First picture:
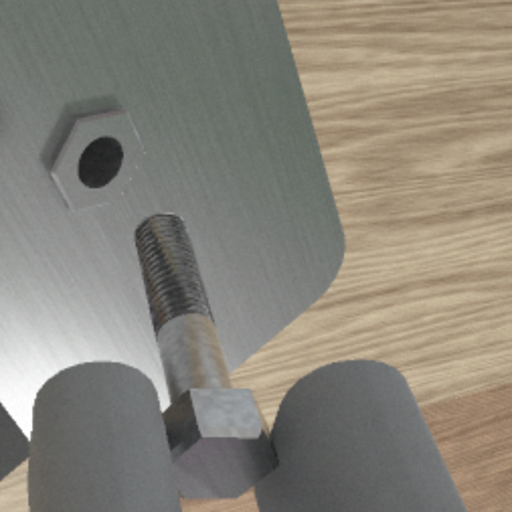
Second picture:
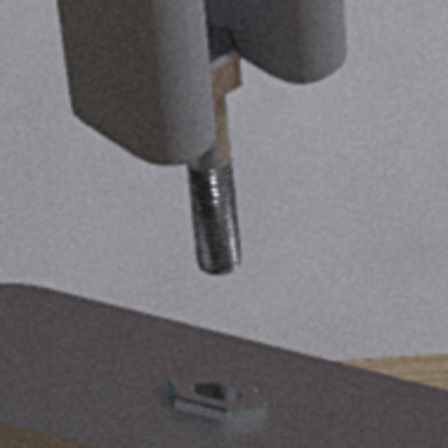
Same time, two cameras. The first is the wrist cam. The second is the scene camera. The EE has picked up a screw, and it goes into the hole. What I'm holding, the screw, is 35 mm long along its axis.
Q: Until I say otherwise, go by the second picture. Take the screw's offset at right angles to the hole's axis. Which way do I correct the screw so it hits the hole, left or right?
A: right
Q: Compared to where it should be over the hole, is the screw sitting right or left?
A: left
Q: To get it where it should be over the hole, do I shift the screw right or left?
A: right
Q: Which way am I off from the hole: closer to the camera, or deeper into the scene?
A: Closer to the camera.
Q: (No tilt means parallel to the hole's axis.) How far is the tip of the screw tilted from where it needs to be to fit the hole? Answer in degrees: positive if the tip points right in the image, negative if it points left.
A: +11°
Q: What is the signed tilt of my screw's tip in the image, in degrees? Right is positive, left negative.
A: 11°
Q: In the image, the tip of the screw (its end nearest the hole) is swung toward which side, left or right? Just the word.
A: right
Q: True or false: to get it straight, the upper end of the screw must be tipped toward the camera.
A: False
